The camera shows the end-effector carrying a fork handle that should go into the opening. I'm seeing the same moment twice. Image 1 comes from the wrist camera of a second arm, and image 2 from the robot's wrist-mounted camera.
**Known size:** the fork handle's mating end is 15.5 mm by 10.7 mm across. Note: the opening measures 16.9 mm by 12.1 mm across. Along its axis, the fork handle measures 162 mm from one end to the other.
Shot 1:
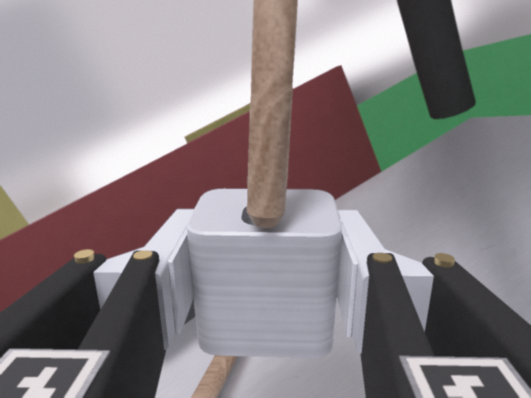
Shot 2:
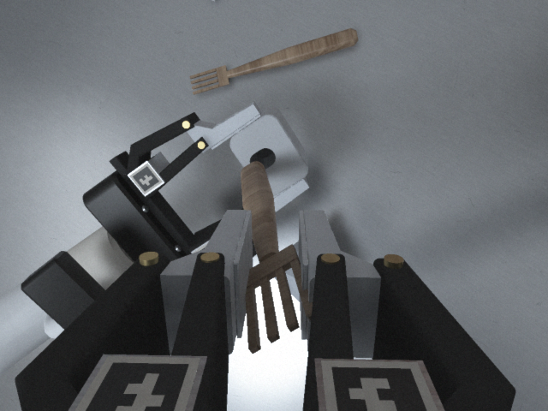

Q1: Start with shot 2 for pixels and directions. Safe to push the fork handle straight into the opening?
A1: Not yet. Tilt the fork handle's rear end 7° to the left and 4° further from the camera, pivoting on its leading end. Twist it 2° anticlockwise, as seen from its rear end. Shift the fork handle 4.3 mm to the right and 8.0 mm nearer to the camera. Then slide it straight in.
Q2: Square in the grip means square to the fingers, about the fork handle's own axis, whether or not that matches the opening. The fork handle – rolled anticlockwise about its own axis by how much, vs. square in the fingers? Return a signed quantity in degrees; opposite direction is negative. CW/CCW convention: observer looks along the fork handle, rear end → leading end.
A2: +31
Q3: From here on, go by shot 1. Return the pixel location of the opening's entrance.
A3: (261, 213)
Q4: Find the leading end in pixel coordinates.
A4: (265, 222)
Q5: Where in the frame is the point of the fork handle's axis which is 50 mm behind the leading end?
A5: (274, 35)
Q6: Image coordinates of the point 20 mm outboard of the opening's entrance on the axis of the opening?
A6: (260, 151)
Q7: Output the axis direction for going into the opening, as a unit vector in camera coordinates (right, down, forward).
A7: [0.01, 0.92, 0.39]
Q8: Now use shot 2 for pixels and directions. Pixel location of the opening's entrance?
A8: (262, 159)
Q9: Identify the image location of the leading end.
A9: (252, 170)
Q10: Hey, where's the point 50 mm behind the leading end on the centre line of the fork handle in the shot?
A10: (256, 193)
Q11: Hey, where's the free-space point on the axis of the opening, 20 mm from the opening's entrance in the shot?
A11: (260, 168)
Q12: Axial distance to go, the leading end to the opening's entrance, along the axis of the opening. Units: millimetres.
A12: 1.4 mm
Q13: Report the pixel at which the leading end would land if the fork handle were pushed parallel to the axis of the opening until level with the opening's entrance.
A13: (252, 169)
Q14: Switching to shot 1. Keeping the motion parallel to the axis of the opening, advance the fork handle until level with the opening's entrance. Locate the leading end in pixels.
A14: (265, 226)
